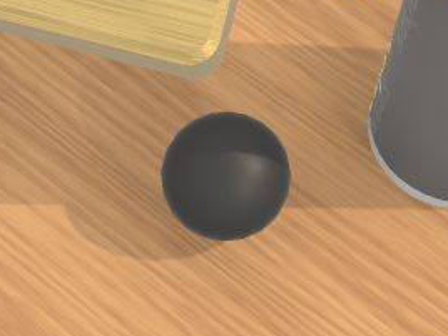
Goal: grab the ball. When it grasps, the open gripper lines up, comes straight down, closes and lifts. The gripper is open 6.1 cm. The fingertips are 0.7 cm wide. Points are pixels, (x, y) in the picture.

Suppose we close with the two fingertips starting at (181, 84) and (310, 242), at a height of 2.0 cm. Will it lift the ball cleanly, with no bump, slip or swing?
Yes.
